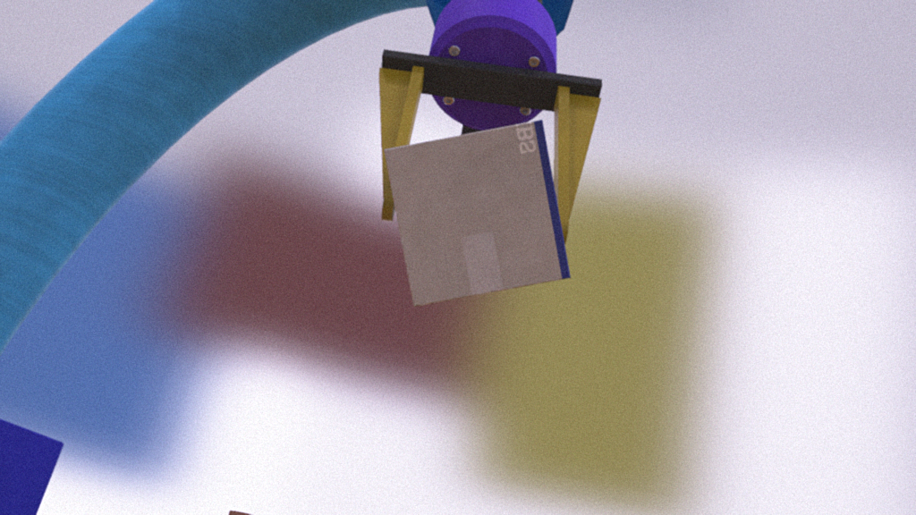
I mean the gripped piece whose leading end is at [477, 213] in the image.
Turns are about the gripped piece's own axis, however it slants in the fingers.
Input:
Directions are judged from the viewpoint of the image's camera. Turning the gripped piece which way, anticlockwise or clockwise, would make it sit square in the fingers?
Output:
Clockwise
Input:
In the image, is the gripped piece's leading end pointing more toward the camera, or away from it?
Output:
Toward
